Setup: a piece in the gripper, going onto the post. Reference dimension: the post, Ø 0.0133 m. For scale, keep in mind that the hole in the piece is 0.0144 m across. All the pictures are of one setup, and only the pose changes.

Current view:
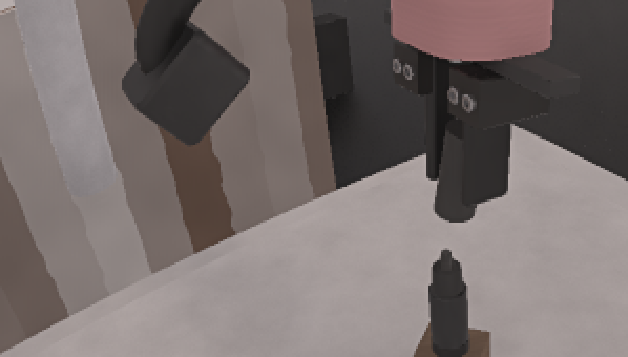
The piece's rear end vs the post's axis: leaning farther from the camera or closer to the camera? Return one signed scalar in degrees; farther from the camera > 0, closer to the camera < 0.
-8
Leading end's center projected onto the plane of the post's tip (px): (455, 247)
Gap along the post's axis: 18 mm

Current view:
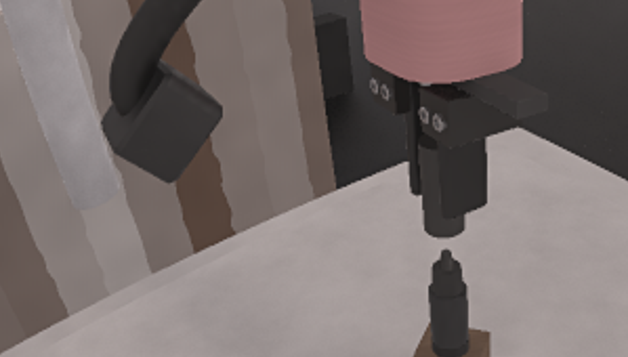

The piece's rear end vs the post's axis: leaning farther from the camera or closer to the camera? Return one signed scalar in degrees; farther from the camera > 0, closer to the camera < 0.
0
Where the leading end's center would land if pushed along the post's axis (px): (445, 251)
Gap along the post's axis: 12 mm

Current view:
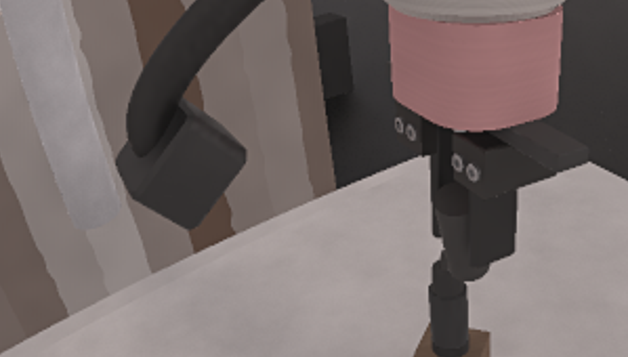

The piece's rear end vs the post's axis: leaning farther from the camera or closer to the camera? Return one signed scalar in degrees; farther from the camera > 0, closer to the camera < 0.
-16
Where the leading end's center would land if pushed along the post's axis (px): (469, 270)
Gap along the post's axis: 2 mm

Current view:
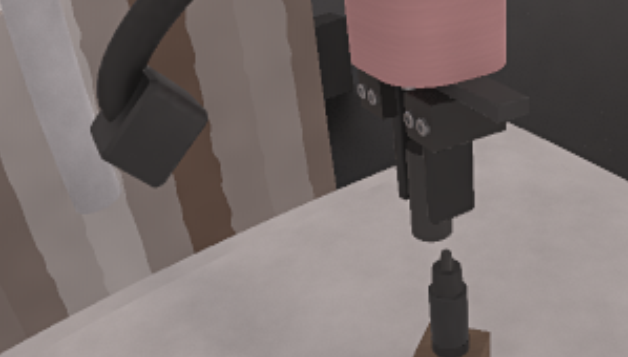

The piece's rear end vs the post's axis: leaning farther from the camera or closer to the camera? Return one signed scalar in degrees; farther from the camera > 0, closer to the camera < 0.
-1
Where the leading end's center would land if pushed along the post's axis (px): (433, 251)
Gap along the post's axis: 10 mm

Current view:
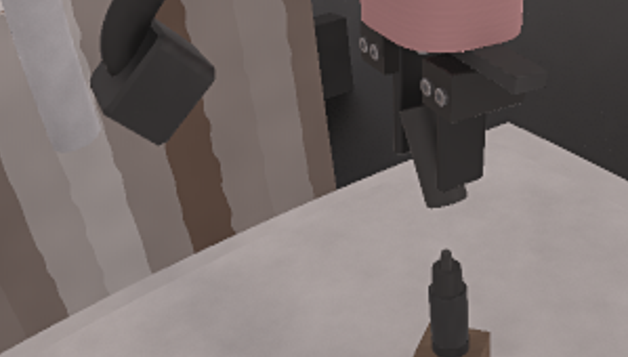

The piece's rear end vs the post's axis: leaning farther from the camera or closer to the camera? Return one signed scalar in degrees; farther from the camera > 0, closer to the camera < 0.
19
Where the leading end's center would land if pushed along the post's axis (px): (449, 254)
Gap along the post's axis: 25 mm

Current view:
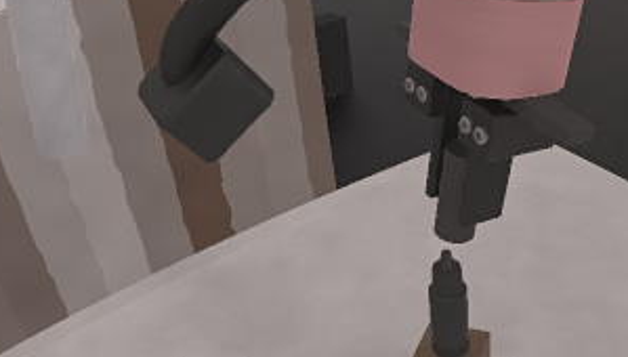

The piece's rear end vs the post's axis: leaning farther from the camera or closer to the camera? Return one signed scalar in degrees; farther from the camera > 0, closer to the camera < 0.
-2
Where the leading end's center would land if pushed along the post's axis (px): (454, 249)
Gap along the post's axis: 9 mm

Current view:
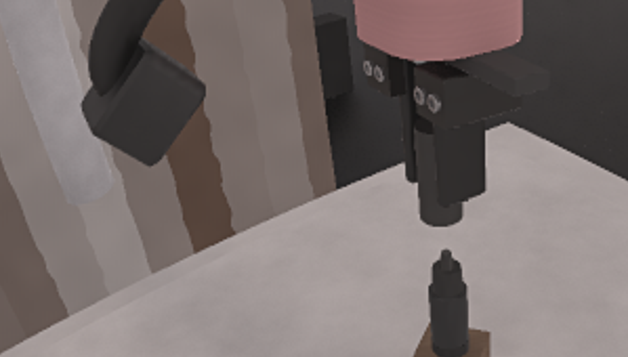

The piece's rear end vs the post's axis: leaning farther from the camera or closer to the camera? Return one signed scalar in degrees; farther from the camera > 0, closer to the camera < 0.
0
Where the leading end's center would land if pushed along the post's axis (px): (443, 262)
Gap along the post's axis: 22 mm

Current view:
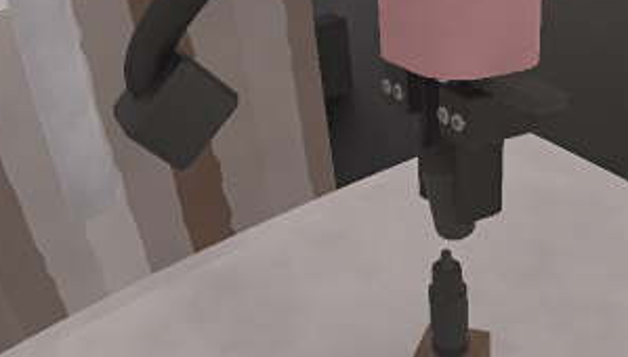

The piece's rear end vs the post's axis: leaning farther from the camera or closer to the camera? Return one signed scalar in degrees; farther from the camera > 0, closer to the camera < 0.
-19
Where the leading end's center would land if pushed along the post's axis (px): (456, 248)
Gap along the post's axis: 12 mm
